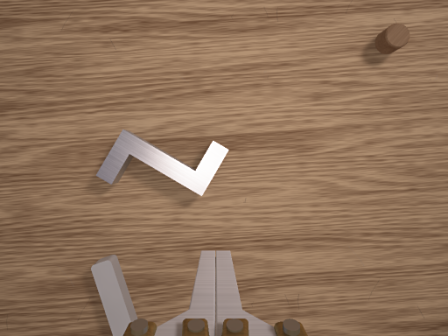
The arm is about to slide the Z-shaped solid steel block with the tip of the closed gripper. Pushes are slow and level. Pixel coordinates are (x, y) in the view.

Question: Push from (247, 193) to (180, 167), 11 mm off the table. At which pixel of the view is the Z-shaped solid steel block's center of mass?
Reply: (164, 162)

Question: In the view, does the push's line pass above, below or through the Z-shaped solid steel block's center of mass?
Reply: Through it

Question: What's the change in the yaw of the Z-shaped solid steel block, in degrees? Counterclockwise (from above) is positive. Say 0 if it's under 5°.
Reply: 0
